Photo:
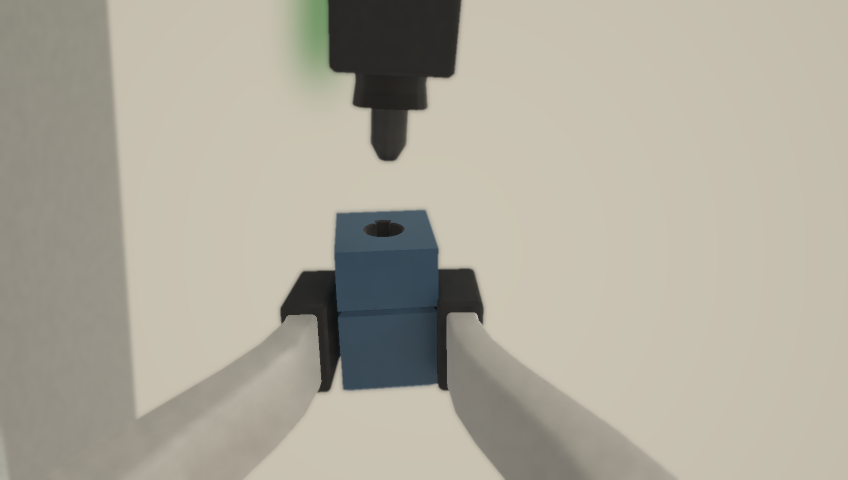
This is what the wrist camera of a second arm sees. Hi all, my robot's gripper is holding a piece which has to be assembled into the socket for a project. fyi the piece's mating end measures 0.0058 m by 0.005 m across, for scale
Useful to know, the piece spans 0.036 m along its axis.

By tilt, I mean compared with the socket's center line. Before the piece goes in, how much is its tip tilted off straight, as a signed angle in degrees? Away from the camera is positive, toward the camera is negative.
+9°
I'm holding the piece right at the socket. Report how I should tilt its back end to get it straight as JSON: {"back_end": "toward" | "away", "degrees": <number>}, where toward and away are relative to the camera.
{"back_end": "away", "degrees": 9}
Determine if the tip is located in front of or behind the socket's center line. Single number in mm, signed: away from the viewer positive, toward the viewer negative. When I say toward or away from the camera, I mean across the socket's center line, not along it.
-3.3
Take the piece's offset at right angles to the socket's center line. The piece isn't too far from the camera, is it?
No, it isn't.
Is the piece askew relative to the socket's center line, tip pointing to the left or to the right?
Left
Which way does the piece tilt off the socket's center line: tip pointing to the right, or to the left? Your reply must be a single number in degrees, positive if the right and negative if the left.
-3
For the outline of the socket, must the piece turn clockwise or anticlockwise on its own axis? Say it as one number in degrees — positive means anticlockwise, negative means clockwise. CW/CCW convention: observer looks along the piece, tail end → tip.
3
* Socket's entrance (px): [383, 229]
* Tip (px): [387, 157]
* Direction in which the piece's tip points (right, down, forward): [-0.07, 0.84, 0.54]
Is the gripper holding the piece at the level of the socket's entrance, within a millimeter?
No
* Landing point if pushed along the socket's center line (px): [389, 237]
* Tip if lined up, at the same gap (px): [381, 151]
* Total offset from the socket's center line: 3.4 mm
